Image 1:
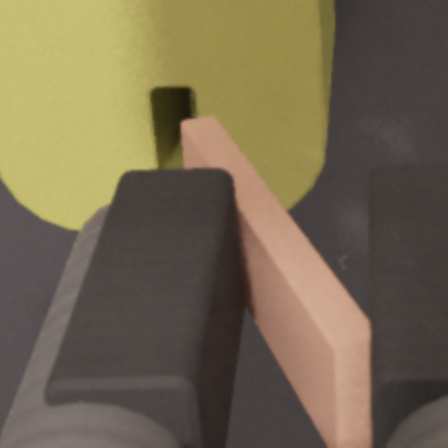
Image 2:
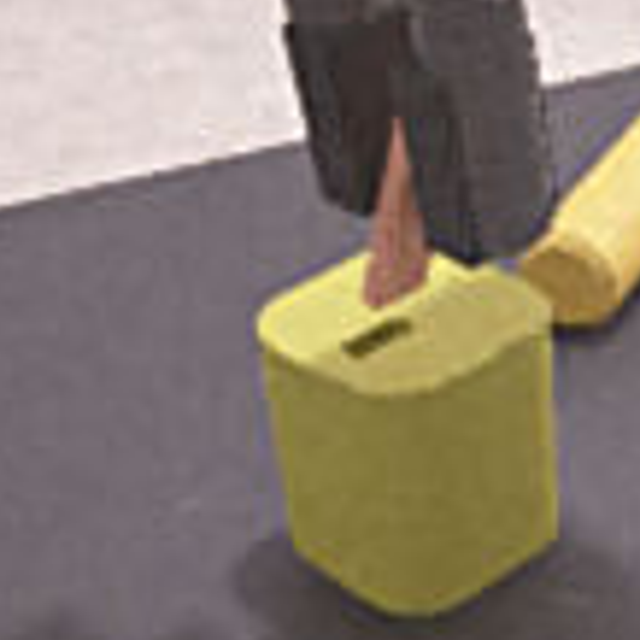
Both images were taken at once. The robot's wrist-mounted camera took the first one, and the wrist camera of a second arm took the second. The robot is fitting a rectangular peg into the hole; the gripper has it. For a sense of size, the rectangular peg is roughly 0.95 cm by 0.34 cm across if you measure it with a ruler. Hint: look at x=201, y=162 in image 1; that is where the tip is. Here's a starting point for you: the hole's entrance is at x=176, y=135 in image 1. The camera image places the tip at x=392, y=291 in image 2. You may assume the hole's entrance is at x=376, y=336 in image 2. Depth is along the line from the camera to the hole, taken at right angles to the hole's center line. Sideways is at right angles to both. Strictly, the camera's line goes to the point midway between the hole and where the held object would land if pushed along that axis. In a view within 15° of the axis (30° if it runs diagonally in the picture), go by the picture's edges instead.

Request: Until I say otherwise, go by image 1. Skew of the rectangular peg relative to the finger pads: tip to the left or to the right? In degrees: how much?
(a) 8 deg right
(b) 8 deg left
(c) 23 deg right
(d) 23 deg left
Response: d
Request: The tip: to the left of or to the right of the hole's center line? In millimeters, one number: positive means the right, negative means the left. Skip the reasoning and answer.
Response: 3.3
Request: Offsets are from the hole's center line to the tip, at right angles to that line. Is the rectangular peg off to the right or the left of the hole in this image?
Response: The right
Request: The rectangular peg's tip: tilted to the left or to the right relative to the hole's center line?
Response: Left
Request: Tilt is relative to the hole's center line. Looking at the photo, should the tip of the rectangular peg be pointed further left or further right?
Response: It should be pointed further right.
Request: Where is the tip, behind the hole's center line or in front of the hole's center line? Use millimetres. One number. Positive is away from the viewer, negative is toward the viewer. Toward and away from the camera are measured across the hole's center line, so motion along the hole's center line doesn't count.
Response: -2.1
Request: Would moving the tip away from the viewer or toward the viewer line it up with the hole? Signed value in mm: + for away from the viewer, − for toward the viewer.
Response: 2.1
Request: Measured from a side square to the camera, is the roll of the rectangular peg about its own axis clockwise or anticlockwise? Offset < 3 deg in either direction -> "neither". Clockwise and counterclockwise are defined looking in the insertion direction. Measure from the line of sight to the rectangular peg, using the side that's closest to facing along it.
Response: Clockwise
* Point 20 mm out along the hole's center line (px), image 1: x=140, y=228
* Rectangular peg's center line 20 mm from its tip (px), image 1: x=264, y=258
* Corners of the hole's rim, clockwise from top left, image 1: x=148, y=88, x=194, y=86, x=203, y=180, x=159, y=182
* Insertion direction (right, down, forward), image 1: [-0.04, -0.33, 0.94]
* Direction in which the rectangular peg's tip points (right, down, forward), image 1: [-0.42, -0.30, 0.85]
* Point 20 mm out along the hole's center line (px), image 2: x=361, y=207
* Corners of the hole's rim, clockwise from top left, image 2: x=336, y=346, x=394, y=314, x=416, y=326, x=358, y=357
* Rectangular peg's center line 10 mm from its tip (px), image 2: x=405, y=240
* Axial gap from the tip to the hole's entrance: 8.3 mm
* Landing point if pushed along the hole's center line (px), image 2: x=398, y=343
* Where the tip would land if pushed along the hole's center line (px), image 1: x=212, y=128
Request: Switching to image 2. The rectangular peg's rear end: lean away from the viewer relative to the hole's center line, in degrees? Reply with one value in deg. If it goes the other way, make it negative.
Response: -19
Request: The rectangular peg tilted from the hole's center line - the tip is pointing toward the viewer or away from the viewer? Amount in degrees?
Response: 19 deg away
